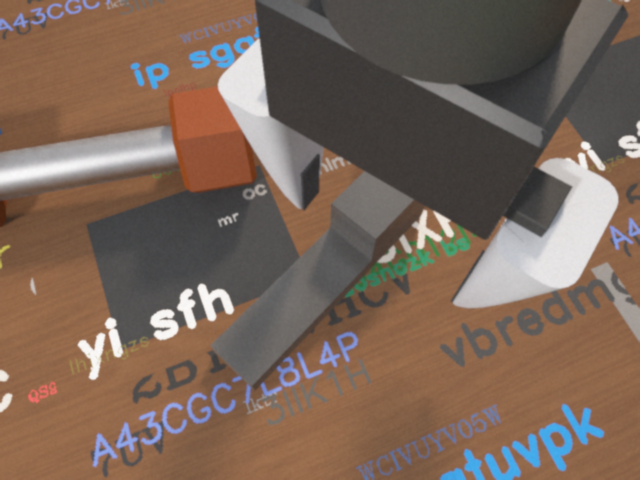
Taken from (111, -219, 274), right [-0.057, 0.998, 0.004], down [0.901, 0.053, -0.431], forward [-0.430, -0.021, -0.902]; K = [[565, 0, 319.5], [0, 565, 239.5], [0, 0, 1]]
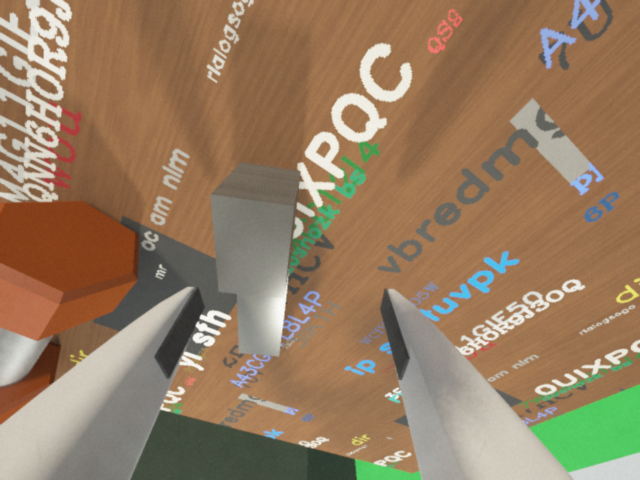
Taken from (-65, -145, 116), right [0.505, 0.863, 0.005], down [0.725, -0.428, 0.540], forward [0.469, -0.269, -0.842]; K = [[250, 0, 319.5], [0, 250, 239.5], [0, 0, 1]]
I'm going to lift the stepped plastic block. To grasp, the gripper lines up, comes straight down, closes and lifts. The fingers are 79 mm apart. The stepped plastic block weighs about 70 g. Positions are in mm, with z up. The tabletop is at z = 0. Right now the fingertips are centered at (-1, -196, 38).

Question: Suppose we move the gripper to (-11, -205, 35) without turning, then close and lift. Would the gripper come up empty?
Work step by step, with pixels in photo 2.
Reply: Open fingertips: (172, 285) and (352, 287)
Their height above the table: 35 mm
Way in: clear.
The fingers overlap it by 4 mm from their tips.
Width at the pads: 28 mm
Once gripped, the pads press on it about 5° from head-on.
Weight: about 70 g
Center of mass: (262, 264), 6 mm horizontally from the middle of where it's gripped
The pads can hold that.
Answer: No

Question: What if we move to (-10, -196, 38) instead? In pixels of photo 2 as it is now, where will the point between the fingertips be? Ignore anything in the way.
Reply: (280, 284)

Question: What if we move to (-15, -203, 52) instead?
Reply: (252, 309)

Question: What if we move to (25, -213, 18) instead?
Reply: (296, 311)
